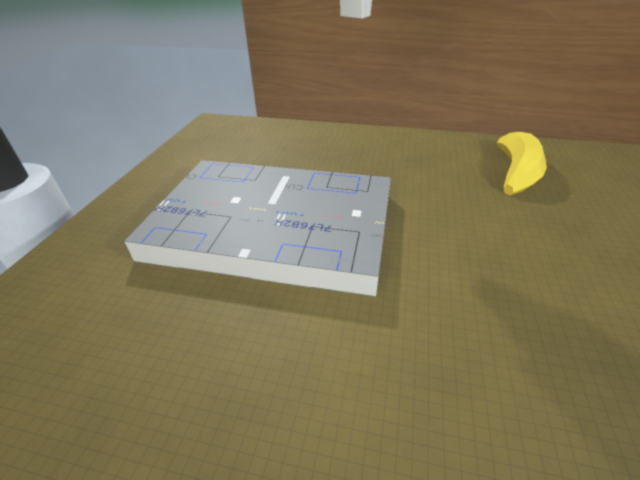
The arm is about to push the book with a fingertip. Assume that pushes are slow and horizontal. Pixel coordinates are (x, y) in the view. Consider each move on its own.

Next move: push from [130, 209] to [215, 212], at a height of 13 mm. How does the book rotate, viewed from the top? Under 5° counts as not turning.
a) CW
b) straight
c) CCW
b

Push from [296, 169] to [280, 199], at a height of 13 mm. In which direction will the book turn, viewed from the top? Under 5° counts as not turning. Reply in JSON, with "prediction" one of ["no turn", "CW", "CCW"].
{"prediction": "no turn"}

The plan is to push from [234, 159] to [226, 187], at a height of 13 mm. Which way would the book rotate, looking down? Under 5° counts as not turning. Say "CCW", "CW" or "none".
CCW

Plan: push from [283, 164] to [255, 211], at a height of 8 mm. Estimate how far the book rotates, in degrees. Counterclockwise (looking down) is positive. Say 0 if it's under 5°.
14

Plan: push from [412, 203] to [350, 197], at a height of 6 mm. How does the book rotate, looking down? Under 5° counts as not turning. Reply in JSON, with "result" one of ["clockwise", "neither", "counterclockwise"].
{"result": "counterclockwise"}

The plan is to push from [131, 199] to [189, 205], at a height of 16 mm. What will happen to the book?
It slides along with almost no turn.

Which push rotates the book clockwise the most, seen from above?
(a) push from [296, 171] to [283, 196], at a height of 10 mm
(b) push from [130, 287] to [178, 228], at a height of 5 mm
(b)

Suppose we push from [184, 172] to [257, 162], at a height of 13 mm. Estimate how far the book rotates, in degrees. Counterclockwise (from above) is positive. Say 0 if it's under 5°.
-27

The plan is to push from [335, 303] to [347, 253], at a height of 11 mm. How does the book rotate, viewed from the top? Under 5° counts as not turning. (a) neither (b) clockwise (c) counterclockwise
c
